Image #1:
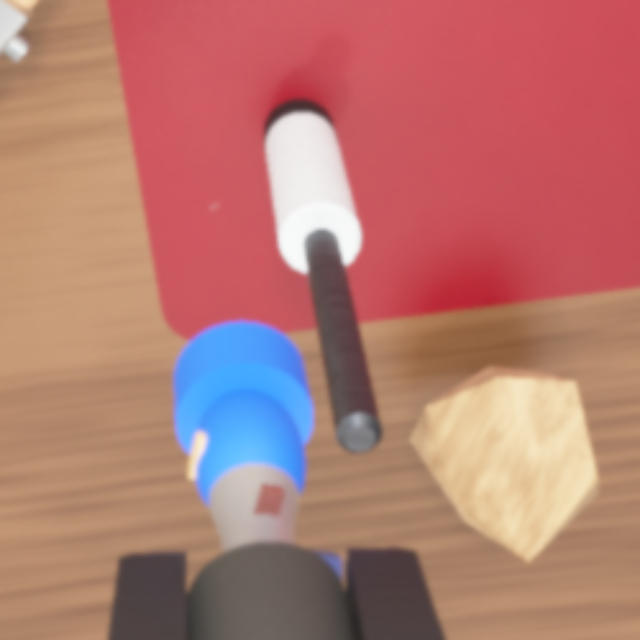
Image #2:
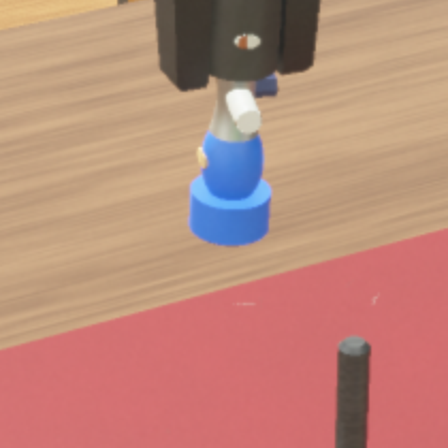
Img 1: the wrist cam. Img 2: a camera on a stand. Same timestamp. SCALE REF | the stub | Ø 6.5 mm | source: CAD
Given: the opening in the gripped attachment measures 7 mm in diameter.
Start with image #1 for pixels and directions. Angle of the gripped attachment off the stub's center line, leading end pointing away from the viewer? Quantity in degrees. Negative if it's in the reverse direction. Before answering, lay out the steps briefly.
If it were straight, the gripped attachment would be seen about 34° from end-on
It's seen about 36° from end-on
Its tail end leans 36 - 34 = 2° away from the viewer, so its leading end points toward the viewer
So: -2
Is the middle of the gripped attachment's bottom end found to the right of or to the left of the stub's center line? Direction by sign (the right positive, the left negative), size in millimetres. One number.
-13.9
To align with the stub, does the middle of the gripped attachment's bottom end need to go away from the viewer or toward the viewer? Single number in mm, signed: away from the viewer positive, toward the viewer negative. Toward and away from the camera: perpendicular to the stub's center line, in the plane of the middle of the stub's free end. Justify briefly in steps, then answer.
Image #1: leading end at x=239, y=375, stub at x=360, y=439
Image #2: leading end at x=228, y=227, stub at x=354, y=341
Let g be the gap along the axis, d the offset away from image #1's camera, and s the offset to the right in image #1
s ≈ -13.9 mm
In image #1 it looks -9.5 mm out along the axis: 0.61 g + 0.79 d + 0.05 s = -9.5
In image #2 it looks 21.5 mm out along the axis: 0.86 g - 0.42 d + 0.28 s = 21.5
Solving: g = 17.5 mm, d = -24.6 mm
So: 24.6
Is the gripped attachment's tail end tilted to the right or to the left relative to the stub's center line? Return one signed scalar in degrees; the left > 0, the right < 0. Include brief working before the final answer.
Leading end at x=239, y=375
30 mm back along its center line: x=260, y=560
If it were straight, that would be at x=252, y=553
The difference has a component of 6.7 px to the right
At about 10.19 px/mm, that's 6.7 / 10.19 = 0.7 mm
Its tail end leans asin(0.7 / 30) = 1° that way, so its leading end points to the left
So: -1
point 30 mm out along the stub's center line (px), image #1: x=392, y=600
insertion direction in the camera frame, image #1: [0.00, -0.36, 0.93]
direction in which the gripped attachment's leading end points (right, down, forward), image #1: [-0.03, -0.39, 0.92]
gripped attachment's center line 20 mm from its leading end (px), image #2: x=233, y=136
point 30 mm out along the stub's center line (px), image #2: x=359, y=206
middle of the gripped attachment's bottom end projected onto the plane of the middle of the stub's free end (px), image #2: x=228, y=304
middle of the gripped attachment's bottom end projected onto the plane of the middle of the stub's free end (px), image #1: x=233, y=297
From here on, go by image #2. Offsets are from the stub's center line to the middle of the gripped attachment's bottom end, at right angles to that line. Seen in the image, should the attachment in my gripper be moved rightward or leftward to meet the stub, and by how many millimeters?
Rightward, 24.9 mm
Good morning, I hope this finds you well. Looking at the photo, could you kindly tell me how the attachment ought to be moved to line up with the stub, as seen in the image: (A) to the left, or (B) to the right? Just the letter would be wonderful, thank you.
B
